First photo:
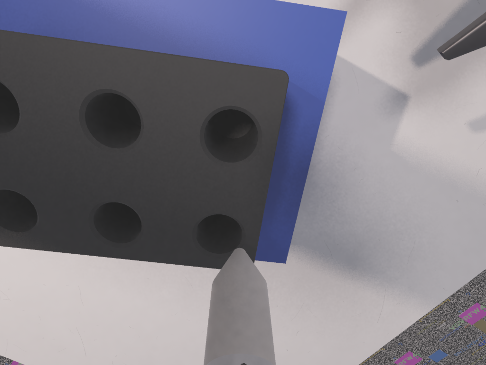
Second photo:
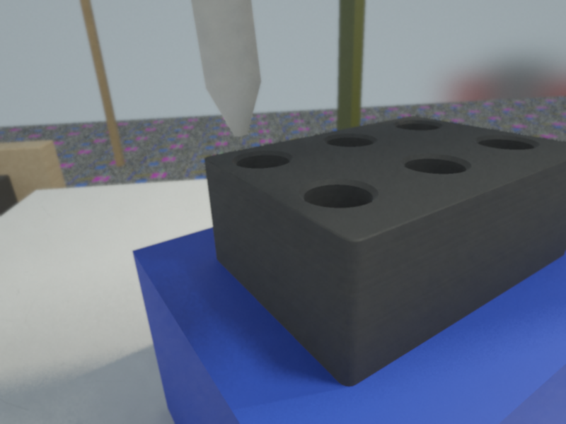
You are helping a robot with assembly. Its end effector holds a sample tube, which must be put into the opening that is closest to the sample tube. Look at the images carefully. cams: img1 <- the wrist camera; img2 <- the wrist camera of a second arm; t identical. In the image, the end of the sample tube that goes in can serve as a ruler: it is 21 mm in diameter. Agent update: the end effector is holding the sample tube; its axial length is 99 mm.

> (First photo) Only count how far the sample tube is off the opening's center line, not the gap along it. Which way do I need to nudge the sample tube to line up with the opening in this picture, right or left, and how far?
Left, 9.8 mm

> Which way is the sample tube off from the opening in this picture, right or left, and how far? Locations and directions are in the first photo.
Right, 9.8 mm

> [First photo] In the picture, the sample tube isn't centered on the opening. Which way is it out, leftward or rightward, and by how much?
Rightward, 9.8 mm

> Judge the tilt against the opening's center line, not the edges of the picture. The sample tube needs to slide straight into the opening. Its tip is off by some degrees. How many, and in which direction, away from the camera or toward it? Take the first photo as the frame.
6 degrees, toward the camera.

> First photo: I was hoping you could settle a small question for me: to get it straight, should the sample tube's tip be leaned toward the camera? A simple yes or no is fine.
No
